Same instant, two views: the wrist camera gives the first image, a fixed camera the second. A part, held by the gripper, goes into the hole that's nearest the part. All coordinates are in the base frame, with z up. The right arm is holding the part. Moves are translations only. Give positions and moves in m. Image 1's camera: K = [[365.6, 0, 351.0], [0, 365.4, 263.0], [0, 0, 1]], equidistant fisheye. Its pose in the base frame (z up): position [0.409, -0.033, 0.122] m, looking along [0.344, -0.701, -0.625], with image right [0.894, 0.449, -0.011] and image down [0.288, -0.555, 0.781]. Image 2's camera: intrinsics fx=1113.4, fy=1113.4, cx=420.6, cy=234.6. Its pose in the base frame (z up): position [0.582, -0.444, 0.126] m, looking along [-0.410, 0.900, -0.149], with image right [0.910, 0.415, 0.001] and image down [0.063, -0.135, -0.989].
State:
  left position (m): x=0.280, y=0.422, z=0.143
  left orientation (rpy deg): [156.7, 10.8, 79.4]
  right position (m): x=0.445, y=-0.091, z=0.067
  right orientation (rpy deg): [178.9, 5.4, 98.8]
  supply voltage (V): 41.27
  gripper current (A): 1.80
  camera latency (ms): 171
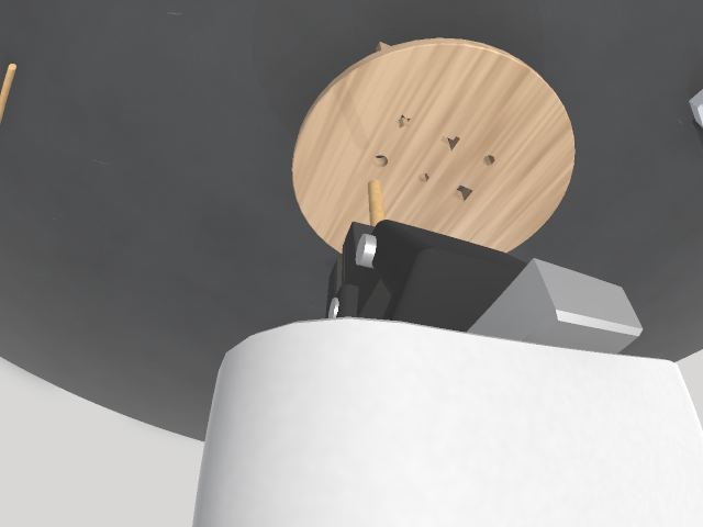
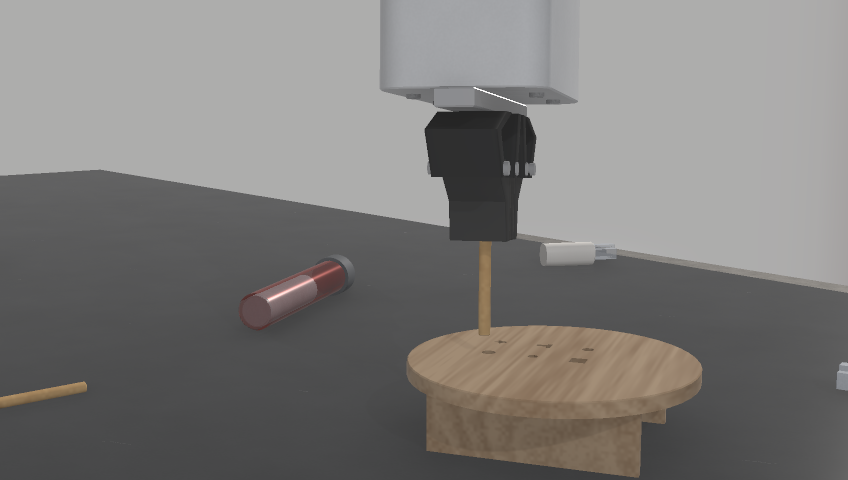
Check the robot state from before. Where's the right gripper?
x=0.445, y=-0.091, z=0.067
